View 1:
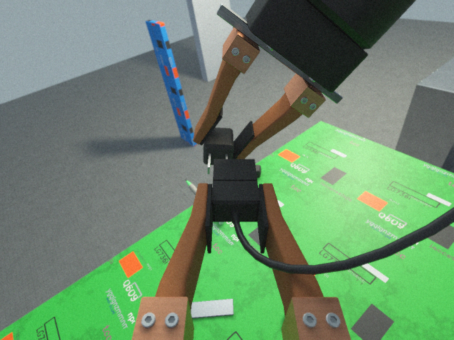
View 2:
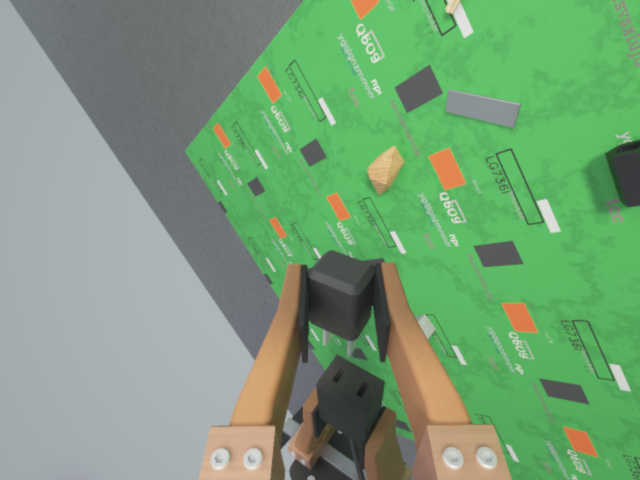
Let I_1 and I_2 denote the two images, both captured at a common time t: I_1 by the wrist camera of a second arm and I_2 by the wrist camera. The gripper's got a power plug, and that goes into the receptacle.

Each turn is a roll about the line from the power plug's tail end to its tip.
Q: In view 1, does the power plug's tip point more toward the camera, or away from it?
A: toward
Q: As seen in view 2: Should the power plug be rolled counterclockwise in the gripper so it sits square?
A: yes
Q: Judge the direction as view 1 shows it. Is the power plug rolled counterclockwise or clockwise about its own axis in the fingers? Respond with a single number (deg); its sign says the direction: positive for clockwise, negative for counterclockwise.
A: -30
